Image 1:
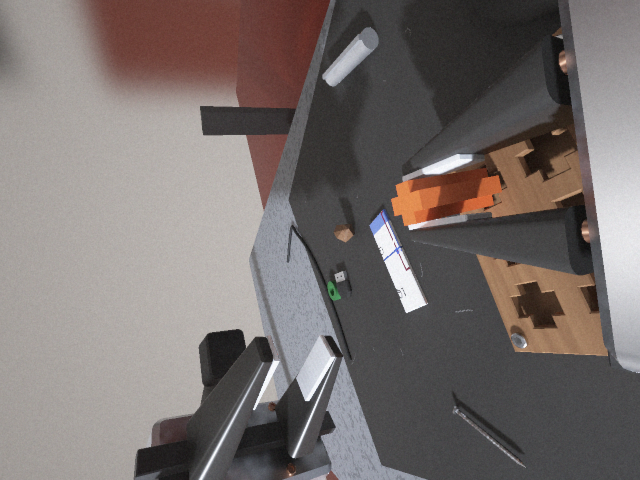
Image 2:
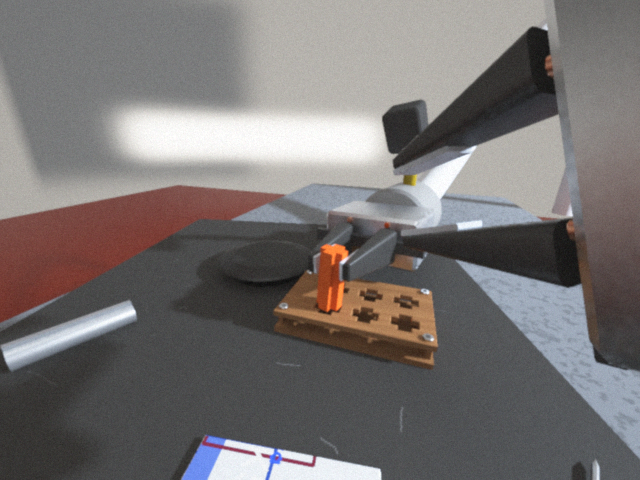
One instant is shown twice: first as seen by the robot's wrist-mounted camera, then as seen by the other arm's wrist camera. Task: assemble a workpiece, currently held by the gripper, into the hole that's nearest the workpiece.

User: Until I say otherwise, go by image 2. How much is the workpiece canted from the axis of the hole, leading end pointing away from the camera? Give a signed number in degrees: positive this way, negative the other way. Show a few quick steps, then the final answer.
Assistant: If it were straight, the workpiece would be seen about 56° from end-on
It's seen about 55° from end-on
Its tail end leans 56 - 55 = 1° toward the camera, so its leading end points away from the camera
Answer: 1
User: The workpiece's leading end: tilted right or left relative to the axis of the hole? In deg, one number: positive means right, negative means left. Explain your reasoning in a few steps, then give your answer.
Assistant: Leading end at (328, 304)
30 mm back along its center line: (332, 268)
If it were straight, that would be at (330, 267)
The difference has a component of 2.0 px right
At about 1.42 px/mm, that's 2.0 / 1.42 = 1.4 mm
Its tail end leans asin(1.4 / 30) = 3° that way, so its leading end points left
Answer: -3
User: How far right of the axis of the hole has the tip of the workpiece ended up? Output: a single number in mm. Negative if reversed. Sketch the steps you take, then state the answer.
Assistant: Leading end at (328, 304), hole at (327, 306)
Gap along the axis ≈ 1.7 mm
Pushed straight in, it lands at (328, 306)
Its miss has a component of 0.7 px right
Scale that way ≈ 1.34 px/mm
Offset = 0.7 / 1.34 = 0.5 mm
Answer: 0.5
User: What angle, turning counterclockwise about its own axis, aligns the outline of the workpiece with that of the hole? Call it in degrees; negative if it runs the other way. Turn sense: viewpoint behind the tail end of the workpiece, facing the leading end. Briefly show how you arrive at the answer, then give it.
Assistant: Across its leading end, its midline runs from (319, 300) to (338, 308)
Matched to the hole, that would run from (317, 301) to (339, 306)
So it's rolled about 15° clockwise
Answer: 15
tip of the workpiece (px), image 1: (482, 188)
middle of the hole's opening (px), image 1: (483, 187)
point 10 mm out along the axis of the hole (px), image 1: (468, 189)
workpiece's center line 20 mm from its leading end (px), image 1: (451, 194)
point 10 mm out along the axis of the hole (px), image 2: (328, 294)
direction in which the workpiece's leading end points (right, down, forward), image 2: [-0.07, 0.92, 0.38]
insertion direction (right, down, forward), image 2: [-0.02, 0.94, 0.35]
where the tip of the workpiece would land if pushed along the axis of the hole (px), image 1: (485, 187)
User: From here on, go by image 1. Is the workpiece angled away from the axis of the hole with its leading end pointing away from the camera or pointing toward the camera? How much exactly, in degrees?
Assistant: 0 deg
